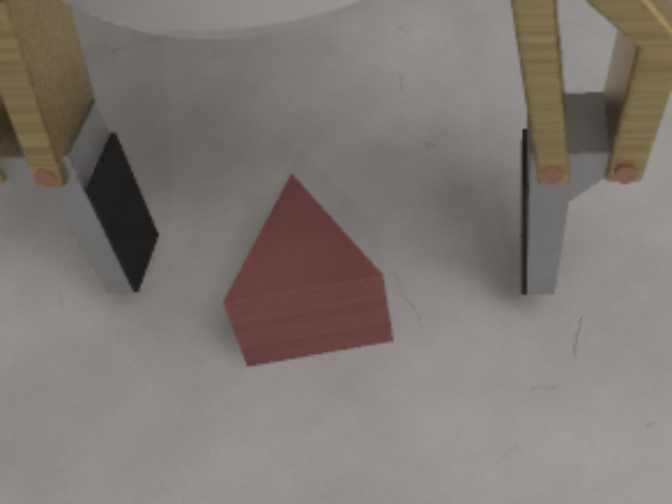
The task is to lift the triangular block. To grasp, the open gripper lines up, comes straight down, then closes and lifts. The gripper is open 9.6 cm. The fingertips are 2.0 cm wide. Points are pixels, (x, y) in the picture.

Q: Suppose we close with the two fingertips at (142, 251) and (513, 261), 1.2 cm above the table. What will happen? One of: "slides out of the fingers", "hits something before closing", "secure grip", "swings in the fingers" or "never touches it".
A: secure grip
